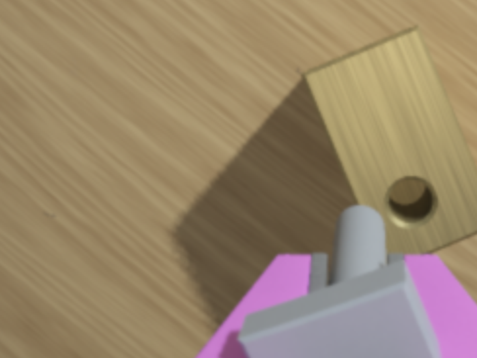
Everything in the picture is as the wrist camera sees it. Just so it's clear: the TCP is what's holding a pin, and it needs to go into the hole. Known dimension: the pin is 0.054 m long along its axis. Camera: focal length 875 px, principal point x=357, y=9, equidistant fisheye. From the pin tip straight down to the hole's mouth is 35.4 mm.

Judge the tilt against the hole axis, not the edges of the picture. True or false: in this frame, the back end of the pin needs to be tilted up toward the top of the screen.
True

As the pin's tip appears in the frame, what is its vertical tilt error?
Tip tilted up

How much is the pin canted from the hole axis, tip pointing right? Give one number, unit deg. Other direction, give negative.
+1

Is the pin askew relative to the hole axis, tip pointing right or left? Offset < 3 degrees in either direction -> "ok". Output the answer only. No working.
ok

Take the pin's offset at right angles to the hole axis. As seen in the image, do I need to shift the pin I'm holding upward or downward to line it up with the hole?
downward

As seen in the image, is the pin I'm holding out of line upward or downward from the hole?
upward

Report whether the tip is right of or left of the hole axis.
left

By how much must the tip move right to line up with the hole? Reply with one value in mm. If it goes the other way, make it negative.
+10.5
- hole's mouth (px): x=411, y=202
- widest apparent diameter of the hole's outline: 45 px
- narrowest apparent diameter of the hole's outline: 43 px
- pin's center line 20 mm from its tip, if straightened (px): x=360, y=256
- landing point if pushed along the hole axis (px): x=359, y=191
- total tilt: 6 degrees
